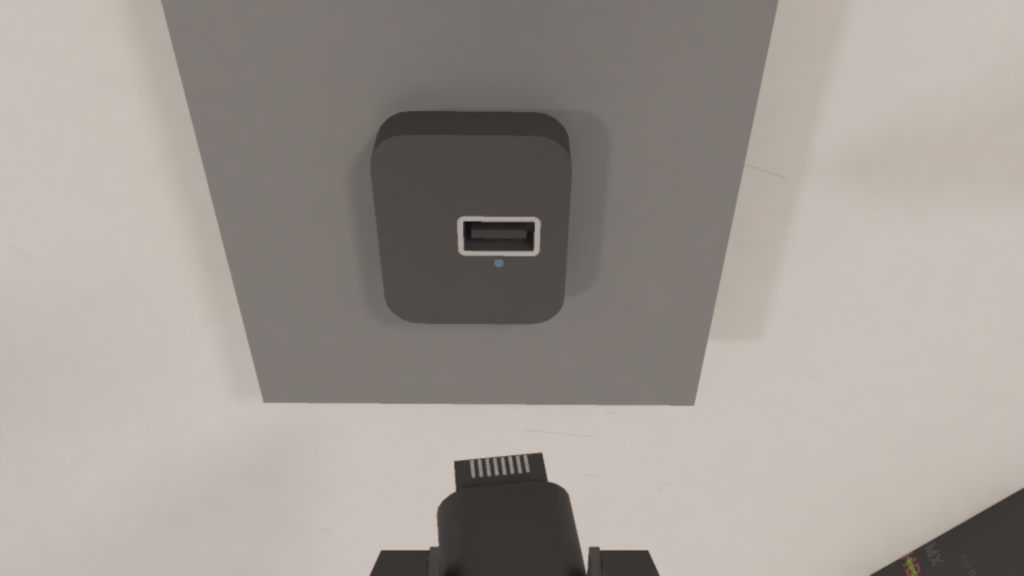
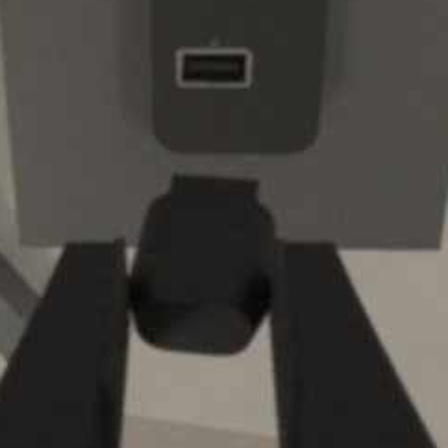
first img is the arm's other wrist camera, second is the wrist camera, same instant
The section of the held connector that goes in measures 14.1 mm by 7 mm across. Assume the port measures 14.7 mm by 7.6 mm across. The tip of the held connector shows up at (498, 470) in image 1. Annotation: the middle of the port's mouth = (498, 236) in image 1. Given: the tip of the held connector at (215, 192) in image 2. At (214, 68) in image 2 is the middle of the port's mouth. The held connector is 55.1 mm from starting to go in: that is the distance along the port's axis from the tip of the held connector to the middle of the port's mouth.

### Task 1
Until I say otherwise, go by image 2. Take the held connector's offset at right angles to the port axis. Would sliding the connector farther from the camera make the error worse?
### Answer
No
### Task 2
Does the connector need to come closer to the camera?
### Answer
No.
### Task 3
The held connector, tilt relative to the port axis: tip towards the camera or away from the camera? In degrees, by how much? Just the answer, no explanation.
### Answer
Towards, 2°
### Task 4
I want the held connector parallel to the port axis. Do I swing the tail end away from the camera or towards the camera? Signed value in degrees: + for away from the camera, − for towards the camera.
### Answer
-2
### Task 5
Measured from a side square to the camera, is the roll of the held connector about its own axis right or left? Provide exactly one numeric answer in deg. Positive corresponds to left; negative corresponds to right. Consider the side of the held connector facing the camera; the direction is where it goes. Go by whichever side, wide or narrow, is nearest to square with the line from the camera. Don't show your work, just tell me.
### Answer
+7
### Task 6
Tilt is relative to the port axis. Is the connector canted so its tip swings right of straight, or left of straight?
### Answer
Right
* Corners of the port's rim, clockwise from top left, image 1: (462, 220), (535, 221), (534, 251), (463, 251)
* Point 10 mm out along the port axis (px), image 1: (498, 266)
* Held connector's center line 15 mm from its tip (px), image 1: (509, 548)
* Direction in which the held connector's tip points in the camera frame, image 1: [-0.12, -0.60, 0.79]
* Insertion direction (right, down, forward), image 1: [0.00, -0.63, 0.77]
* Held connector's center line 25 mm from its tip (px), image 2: (196, 307)
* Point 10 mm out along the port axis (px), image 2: (214, 90)
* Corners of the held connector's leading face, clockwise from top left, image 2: (173, 172), (259, 178), (257, 213), (173, 206)
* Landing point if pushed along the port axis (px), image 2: (211, 41)
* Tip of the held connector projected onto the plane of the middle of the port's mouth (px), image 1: (502, 262)
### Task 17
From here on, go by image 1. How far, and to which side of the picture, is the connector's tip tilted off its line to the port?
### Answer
7° to the left
